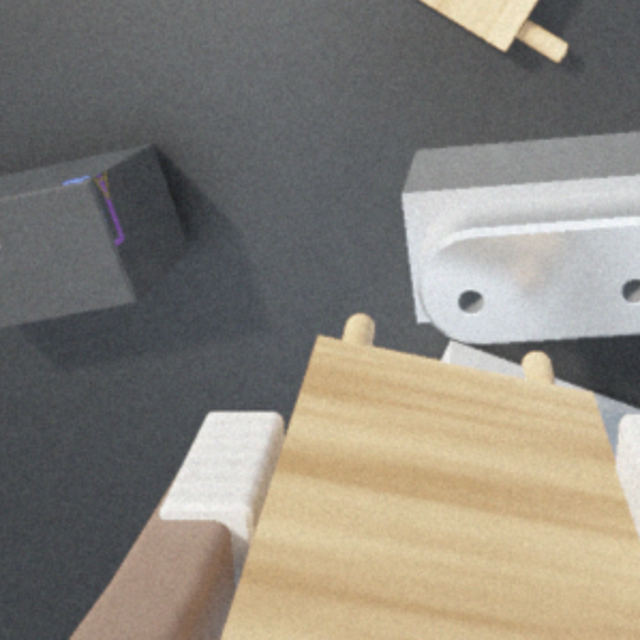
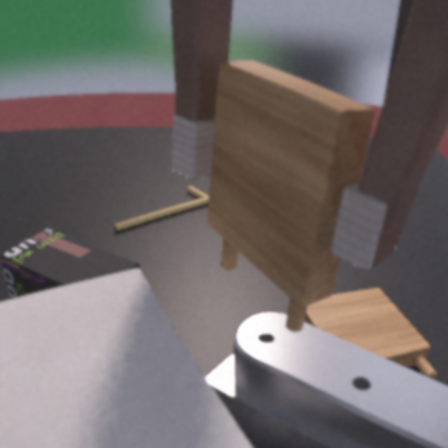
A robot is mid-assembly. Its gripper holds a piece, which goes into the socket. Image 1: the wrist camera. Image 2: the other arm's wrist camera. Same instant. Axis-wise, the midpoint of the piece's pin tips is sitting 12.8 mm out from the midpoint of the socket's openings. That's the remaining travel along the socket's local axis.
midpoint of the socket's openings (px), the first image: (552, 297)
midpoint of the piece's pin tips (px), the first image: (449, 343)
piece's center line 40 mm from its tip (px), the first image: (453, 560)
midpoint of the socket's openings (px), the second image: (312, 360)
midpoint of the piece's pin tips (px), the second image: (258, 295)
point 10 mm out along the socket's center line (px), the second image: (317, 330)
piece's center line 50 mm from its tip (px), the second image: (285, 107)
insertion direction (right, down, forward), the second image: [-0.11, 0.81, 0.57]
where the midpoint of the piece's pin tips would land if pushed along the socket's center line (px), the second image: (256, 333)
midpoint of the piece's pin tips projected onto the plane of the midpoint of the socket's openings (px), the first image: (453, 303)

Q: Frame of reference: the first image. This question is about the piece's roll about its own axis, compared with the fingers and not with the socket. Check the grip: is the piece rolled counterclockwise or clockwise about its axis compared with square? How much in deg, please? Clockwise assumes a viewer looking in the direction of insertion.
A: clockwise, 13°

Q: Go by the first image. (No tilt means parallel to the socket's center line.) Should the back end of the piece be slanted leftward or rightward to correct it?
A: It should be slanted leftward.

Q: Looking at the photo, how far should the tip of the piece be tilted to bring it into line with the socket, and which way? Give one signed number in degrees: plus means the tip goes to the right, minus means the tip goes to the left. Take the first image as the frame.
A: 4°

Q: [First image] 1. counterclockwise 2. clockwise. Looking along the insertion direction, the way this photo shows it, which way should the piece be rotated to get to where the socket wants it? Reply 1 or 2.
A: 1

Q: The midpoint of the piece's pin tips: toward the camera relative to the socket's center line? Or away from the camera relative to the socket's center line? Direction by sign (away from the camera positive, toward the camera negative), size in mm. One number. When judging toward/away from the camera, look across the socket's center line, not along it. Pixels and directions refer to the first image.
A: +1

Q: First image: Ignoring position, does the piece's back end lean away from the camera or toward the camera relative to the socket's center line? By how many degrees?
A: 0°

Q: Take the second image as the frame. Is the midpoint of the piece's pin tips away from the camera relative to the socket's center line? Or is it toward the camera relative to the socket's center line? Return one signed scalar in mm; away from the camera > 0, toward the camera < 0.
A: +8

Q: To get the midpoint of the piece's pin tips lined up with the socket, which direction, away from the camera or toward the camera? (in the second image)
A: toward
